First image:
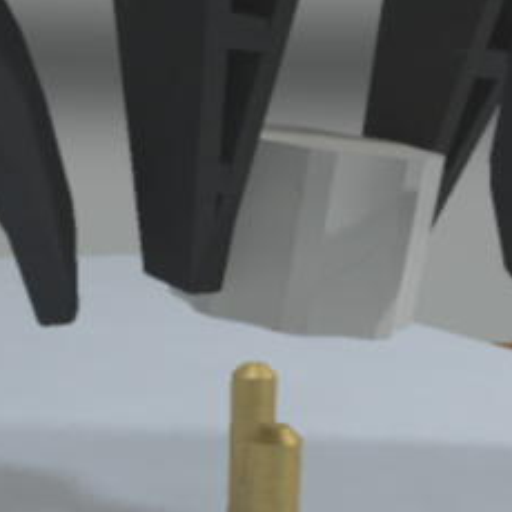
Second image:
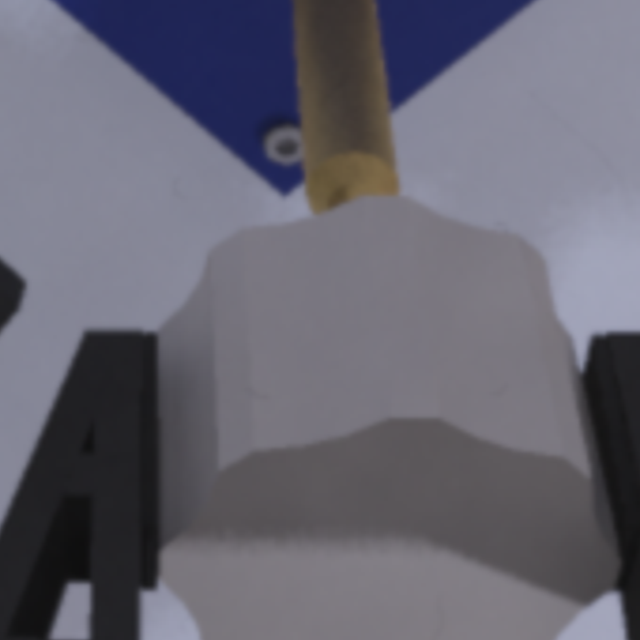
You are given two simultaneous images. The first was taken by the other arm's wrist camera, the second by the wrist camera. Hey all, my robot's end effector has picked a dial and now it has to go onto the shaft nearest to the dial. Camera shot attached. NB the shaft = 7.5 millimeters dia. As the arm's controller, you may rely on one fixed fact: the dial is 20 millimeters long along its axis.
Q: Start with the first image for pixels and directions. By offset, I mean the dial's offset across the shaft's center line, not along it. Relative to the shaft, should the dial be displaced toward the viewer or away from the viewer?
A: Away from the viewer

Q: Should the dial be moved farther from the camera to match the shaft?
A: Yes

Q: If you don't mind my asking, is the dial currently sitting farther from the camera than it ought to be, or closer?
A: closer

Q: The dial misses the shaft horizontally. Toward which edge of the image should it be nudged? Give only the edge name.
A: left

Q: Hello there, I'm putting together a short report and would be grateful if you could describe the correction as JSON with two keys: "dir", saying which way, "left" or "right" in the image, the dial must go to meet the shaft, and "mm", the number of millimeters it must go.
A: {"dir": "left", "mm": 1.3}

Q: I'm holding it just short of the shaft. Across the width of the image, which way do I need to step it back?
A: To the left.

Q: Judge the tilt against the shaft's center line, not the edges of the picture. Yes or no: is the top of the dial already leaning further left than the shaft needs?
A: no

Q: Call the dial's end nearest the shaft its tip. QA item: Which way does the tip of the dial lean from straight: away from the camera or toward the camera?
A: The tip leans 4° away from the camera.
